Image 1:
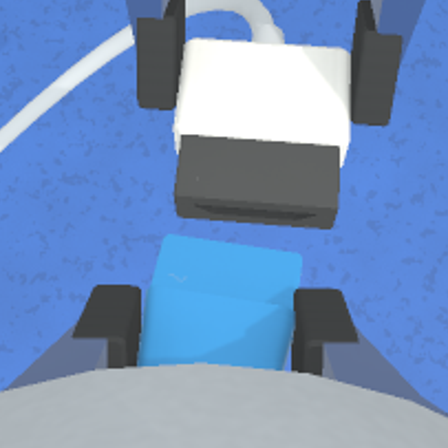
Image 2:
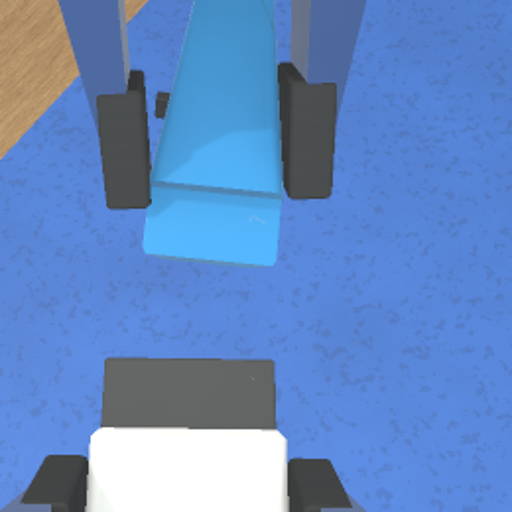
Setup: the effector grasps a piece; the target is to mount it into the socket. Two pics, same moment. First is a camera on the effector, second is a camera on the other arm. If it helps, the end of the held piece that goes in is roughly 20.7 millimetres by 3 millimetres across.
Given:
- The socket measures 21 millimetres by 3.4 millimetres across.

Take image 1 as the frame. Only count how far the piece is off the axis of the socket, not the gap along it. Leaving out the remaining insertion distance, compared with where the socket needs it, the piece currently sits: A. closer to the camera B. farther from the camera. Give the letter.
A

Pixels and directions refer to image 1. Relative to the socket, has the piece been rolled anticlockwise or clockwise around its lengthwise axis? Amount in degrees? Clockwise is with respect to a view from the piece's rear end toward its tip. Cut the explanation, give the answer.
1.2° anticlockwise

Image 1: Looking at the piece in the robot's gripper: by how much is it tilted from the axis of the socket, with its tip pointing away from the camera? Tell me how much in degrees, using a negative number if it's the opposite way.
+11.7

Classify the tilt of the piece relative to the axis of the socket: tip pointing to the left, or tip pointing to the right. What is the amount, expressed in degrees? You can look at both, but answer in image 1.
5.1° right

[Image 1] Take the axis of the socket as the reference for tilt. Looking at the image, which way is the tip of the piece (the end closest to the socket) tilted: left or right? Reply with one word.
right

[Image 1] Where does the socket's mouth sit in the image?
(254, 213)

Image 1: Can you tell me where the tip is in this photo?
(233, 248)

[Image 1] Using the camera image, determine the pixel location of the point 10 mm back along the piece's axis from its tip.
(221, 308)

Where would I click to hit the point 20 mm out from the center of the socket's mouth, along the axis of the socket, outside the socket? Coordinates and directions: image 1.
(246, 327)

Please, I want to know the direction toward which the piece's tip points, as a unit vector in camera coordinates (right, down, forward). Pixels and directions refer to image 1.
[0.18, -0.76, 0.63]

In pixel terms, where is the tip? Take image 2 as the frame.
(208, 261)

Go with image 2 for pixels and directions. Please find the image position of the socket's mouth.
(189, 366)

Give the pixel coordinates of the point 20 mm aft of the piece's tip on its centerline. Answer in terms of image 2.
(220, 139)

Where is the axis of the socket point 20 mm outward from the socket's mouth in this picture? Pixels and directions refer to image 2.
(191, 258)

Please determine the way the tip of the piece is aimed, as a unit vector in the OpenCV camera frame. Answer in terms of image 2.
[-0.10, 0.98, -0.14]

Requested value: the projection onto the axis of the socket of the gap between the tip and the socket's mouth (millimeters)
12.6

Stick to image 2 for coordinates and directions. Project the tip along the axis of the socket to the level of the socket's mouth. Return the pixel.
(208, 338)

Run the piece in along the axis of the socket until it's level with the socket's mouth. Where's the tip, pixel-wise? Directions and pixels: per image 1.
(239, 173)

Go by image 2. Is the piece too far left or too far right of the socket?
right
